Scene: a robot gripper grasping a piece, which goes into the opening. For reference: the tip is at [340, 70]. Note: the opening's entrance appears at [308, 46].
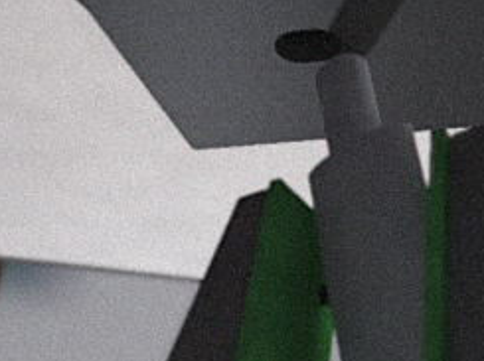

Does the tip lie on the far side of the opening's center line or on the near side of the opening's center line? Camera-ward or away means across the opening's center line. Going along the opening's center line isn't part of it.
Far side
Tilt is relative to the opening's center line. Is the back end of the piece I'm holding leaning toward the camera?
Yes.
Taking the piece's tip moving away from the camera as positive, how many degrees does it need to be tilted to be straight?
-2°
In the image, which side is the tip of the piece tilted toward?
Left
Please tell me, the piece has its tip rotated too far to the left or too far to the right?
Too far to the left.
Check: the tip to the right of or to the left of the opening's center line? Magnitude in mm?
Right, 2.8 mm
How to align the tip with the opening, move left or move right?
Left
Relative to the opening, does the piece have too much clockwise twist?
No.
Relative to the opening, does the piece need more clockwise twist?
Yes.
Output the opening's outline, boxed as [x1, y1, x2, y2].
[274, 28, 341, 63]
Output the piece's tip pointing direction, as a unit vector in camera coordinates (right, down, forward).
[-0.19, -0.93, 0.33]
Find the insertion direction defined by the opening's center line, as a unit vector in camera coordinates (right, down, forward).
[-0.05, -0.95, 0.31]
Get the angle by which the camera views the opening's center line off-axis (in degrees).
53°
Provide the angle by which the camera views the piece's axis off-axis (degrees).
54°
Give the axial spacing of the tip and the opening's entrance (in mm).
1.1 mm
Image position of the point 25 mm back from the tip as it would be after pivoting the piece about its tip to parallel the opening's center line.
[349, 344]
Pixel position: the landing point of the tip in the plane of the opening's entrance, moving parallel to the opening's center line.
[340, 59]
